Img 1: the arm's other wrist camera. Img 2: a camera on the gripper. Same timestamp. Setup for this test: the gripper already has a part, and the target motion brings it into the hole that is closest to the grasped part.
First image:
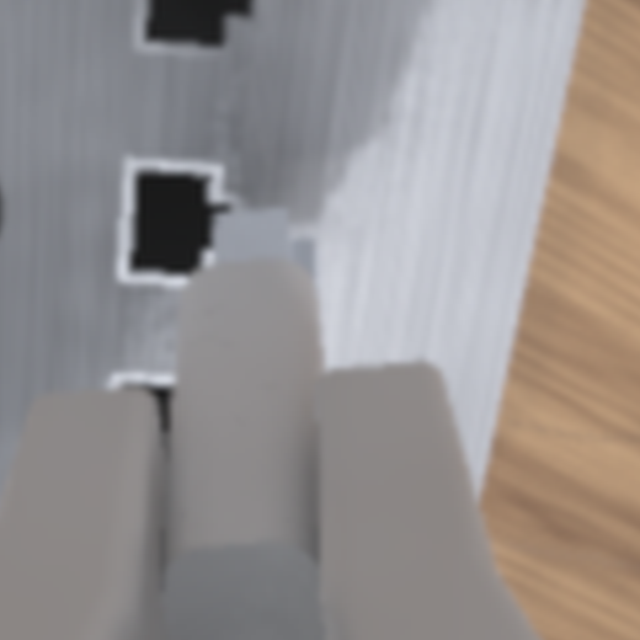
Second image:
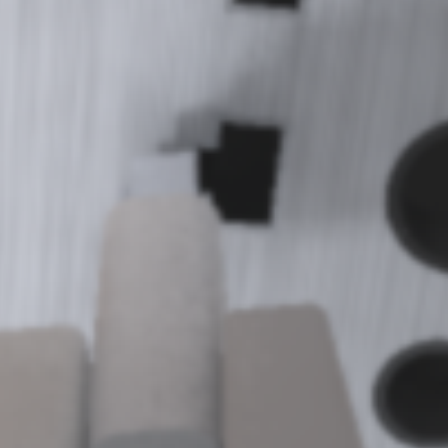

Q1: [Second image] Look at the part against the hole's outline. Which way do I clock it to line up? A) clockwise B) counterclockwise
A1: A
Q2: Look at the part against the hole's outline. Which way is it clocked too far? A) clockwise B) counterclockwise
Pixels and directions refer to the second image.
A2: B
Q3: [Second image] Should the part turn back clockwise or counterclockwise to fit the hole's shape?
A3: clockwise
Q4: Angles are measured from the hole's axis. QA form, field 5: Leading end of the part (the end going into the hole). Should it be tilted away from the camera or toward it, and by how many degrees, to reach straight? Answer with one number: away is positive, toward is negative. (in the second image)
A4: 6°
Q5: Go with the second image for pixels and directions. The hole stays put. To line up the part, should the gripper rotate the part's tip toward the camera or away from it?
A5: Rotate the tip 6° away from the camera.
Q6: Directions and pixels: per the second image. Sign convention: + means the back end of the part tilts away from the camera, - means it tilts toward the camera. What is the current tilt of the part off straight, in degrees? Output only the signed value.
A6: +6
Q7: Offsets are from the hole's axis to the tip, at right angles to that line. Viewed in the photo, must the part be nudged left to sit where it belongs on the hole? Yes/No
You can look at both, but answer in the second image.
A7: No
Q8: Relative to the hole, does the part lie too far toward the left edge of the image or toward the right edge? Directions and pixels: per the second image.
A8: It lies too far toward the left edge.
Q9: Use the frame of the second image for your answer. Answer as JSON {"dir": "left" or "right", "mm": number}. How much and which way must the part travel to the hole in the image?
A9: {"dir": "right", "mm": 8}
